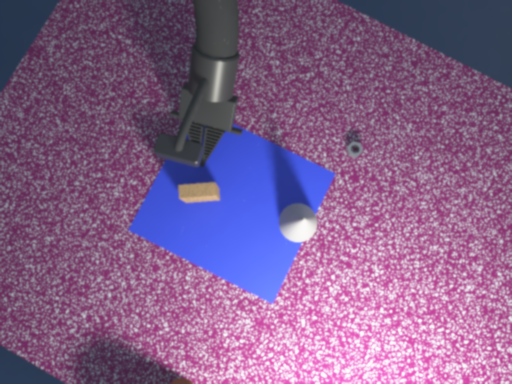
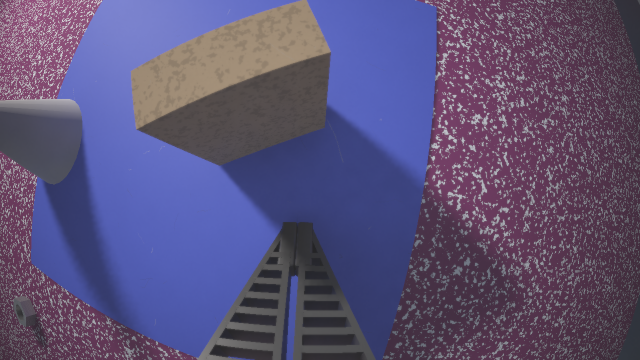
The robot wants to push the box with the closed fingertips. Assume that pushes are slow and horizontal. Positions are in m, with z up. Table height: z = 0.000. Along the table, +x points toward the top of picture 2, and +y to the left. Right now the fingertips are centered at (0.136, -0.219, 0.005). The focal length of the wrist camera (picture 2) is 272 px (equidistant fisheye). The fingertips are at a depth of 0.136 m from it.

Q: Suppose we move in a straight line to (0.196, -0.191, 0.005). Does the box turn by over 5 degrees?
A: Yes.

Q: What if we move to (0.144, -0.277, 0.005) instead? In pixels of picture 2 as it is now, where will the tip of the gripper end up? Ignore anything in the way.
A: (408, 212)

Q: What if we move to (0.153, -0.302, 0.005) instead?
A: (449, 194)

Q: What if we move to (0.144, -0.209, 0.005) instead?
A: (278, 213)
